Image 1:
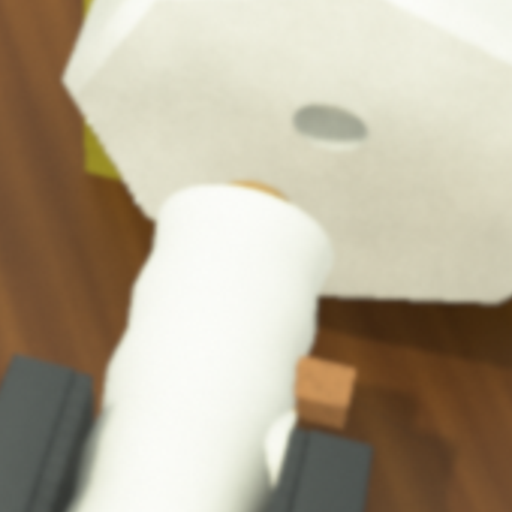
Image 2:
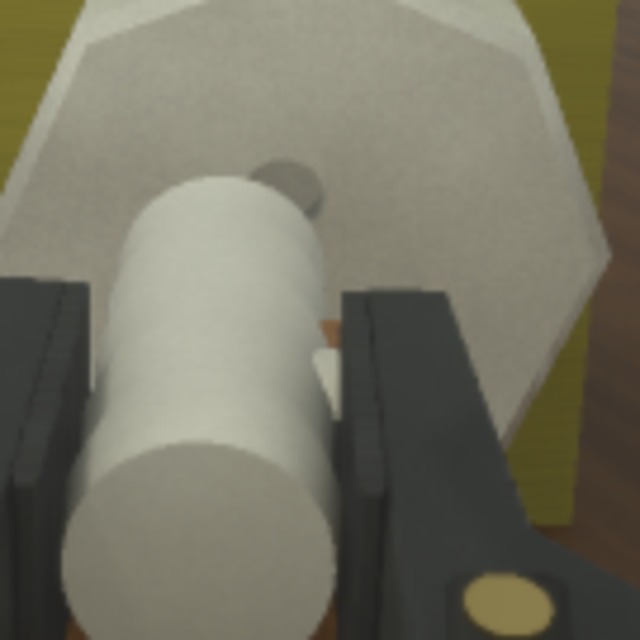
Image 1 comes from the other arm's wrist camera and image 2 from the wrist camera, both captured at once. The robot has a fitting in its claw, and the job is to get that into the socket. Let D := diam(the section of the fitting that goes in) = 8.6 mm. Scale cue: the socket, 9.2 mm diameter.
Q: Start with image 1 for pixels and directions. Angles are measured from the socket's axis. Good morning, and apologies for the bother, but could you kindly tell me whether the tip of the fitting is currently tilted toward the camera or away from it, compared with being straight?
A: Away

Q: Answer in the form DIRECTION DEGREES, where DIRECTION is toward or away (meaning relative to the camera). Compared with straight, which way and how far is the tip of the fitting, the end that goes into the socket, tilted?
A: away 2

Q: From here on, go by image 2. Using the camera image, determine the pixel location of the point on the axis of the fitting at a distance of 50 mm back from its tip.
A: [198, 567]

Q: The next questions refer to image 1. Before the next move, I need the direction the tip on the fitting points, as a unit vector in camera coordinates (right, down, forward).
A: [0.23, -0.74, 0.63]

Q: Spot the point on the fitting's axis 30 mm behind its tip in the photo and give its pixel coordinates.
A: [188, 438]

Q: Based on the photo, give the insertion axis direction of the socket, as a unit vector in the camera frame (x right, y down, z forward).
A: [0.23, -0.76, 0.61]

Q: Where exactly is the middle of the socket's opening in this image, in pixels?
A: [330, 127]

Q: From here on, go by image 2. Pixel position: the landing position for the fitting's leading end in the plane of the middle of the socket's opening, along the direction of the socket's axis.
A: [227, 201]

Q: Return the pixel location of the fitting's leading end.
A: [224, 251]

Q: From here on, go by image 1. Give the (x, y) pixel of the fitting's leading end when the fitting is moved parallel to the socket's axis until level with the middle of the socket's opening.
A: [279, 118]

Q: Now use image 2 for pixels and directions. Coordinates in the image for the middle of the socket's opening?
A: [283, 198]

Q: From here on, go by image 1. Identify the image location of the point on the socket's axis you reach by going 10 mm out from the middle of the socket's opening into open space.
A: [311, 198]

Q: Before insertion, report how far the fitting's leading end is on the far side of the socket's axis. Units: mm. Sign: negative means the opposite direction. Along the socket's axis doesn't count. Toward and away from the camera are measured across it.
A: 0.9

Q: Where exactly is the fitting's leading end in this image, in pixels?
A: [256, 201]

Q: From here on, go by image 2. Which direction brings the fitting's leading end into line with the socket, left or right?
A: right

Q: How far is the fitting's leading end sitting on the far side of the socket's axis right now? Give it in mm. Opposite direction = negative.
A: 0.6
